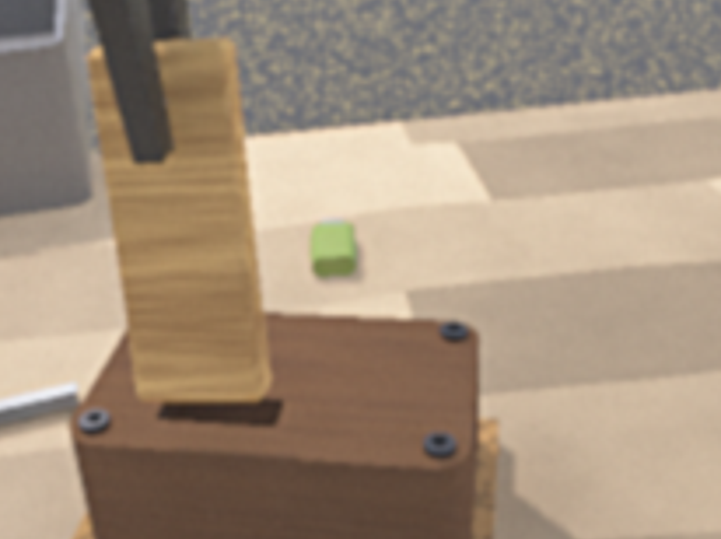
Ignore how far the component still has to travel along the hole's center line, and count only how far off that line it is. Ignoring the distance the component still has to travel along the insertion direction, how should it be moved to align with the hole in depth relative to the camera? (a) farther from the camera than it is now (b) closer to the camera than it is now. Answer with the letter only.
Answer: a

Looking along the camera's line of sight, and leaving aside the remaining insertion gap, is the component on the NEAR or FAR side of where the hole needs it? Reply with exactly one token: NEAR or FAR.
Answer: NEAR

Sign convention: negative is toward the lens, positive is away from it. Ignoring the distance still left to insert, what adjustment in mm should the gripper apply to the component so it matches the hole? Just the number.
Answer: 8.5

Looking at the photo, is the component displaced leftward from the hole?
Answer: Yes

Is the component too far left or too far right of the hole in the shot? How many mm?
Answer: Left, 2.3 mm

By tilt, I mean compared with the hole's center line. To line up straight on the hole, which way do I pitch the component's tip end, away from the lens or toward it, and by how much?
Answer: Away from the lens, 11°
